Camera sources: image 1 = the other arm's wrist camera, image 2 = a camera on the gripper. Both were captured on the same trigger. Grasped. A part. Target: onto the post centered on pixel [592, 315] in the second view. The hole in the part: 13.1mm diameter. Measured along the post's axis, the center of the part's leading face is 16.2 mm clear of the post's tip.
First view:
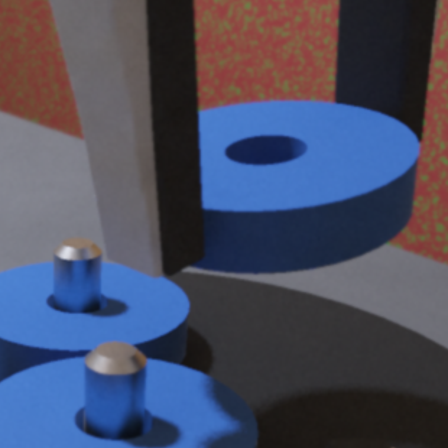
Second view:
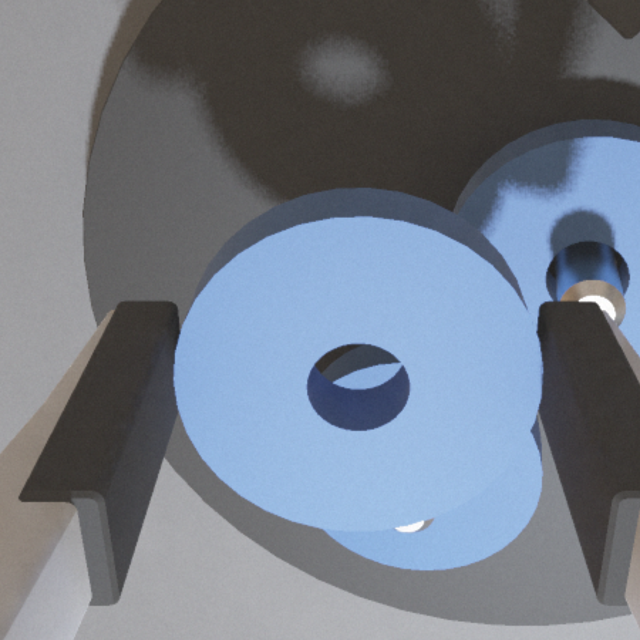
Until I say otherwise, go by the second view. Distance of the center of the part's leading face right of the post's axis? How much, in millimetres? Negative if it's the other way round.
-32
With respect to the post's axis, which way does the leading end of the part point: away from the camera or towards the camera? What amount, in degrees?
0 degrees
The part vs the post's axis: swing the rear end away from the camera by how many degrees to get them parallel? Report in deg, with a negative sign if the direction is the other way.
0
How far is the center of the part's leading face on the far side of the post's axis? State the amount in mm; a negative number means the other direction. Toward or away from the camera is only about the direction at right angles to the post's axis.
0
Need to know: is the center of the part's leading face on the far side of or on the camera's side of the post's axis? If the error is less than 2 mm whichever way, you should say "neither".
neither
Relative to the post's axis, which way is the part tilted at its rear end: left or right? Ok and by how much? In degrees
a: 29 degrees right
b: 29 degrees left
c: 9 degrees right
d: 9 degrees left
c
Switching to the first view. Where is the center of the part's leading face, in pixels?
(265, 208)
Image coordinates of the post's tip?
(116, 350)
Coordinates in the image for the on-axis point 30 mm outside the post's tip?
(121, 155)
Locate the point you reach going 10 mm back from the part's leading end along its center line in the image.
(265, 149)
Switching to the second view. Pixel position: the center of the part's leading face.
(358, 348)
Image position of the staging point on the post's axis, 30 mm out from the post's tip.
(610, 431)
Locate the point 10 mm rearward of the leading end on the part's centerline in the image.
(358, 388)
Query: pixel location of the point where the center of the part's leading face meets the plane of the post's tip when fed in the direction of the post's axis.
(375, 296)
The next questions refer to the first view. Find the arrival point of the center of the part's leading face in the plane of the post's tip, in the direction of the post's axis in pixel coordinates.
(255, 299)
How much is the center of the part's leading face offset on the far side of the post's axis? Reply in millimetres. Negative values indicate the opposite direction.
23
